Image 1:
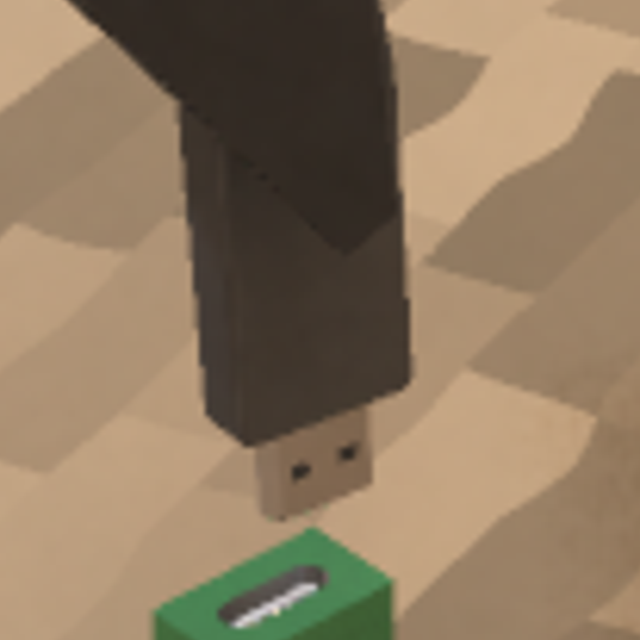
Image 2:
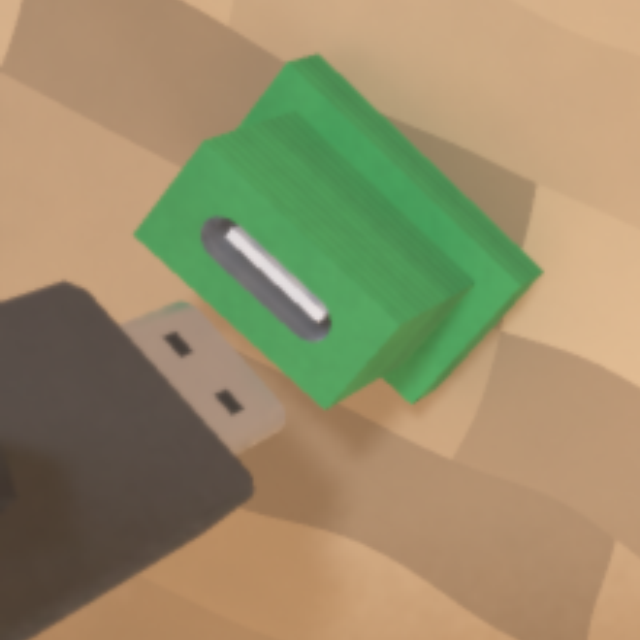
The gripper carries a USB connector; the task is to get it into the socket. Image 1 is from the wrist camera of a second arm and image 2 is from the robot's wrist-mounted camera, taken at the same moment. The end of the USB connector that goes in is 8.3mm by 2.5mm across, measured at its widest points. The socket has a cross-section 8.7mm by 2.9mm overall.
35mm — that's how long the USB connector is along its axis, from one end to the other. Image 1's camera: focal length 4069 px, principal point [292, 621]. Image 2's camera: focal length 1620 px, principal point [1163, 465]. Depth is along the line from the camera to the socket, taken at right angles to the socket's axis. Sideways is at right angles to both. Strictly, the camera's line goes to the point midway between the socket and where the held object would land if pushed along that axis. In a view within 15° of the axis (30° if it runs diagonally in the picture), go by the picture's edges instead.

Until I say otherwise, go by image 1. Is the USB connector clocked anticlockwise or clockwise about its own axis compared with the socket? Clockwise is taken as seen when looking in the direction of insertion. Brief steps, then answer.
Across its tip, its midline runs from [263, 519] to [370, 477]
Matched to the socket, that would run from [268, 523] to [364, 474]
So it's rolled about 8° clockwise
So: clockwise

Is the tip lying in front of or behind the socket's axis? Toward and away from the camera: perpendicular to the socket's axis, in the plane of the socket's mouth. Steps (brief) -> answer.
Image 1: tip at [316, 498], socket at [273, 595]
Image 2: tip at [227, 367], socket at [266, 279]
Let g be the gap along the axis, d the offset away from image 1's camera, and s the offset to the right in image 1
s ≈ 2.8 mm
In image 1 it looks 6.2 mm out along the axis: 0.8 g + 0.6 d = 6.2
In image 2 it looks 3.9 mm out along the axis: 0.66 g - 0.7 d + 0.27 s = 3.9
Solving: g = 6.5 mm, d = 1.6 mm
So: behind

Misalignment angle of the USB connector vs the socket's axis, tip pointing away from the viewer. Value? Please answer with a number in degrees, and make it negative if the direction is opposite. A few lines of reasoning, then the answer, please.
If it were straight, the USB connector would be seen about 54° from end-on
It's seen about 59° from end-on
Its back end leans 59 - 54 = 5° away from the viewer, so its tip points toward the viewer
So: -5
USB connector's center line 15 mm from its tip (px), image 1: [301, 292]
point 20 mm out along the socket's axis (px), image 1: [270, 336]
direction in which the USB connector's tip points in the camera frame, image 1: [0.07, 0.84, 0.54]
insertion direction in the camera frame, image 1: [0.01, 0.80, 0.61]
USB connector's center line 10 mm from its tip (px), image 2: [96, 428]
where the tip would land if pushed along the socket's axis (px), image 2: [304, 327]
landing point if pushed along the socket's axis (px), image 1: [317, 580]
